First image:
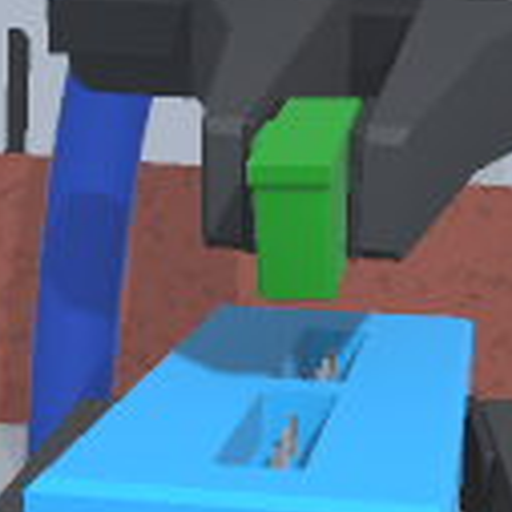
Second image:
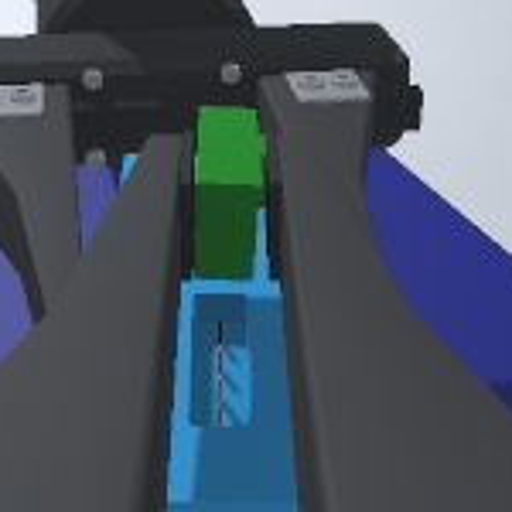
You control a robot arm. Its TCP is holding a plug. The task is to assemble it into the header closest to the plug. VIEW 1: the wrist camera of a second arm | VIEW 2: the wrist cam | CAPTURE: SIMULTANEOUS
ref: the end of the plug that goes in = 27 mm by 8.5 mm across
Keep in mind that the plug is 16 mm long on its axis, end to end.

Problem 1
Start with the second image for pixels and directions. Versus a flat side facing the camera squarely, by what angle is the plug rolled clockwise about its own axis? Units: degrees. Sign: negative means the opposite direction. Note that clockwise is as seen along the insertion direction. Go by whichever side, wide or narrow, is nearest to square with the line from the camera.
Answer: -2

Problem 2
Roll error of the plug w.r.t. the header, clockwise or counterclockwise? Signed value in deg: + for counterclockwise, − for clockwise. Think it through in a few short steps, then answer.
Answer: Across its leading end, its midline runs from [195, 234] to [250, 237]
Matched to the header, that would run from [195, 234] to [250, 237]
So it's rolled about 0°
=> 0

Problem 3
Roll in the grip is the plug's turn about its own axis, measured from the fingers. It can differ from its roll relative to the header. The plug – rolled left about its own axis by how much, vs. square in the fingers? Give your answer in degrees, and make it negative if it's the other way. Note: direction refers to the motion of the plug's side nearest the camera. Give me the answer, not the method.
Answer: -1

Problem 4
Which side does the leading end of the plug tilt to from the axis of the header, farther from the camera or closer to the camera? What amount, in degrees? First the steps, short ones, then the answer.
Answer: If it were straight, the plug would be seen about 51° from end-on
It's seen about 62° from end-on
Its rear end leans 62 - 51 = 11° farther from the camera, so its leading end points closer to the camera
=> closer, 11°

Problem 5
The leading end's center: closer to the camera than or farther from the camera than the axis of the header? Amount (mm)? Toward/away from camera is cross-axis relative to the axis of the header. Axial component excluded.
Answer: farther, 10.8 mm

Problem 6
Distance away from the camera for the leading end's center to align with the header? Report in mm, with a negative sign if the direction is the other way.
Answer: -10.8
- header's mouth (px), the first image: [322, 353]
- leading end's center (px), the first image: [312, 257]
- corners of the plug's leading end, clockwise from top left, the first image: [295, 220], [360, 221], [333, 301], [257, 300]
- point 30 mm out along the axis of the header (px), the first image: [329, 118]
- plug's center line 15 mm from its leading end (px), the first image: [307, 133]
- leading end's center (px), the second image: [222, 236]
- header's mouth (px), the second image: [220, 355]
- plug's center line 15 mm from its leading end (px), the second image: [228, 146]
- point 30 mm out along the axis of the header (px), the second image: [223, 196]
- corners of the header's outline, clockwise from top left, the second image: [192, 293], [248, 294], [252, 427], [188, 426]
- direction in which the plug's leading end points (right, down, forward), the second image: [-0.05, 0.93, 0.36]
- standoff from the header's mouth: 14.3 mm
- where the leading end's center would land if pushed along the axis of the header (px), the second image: [221, 306]
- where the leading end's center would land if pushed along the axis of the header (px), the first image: [309, 374]

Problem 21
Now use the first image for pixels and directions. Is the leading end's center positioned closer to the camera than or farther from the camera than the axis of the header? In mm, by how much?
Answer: closer, 10.7 mm

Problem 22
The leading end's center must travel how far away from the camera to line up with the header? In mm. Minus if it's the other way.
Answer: +10.7
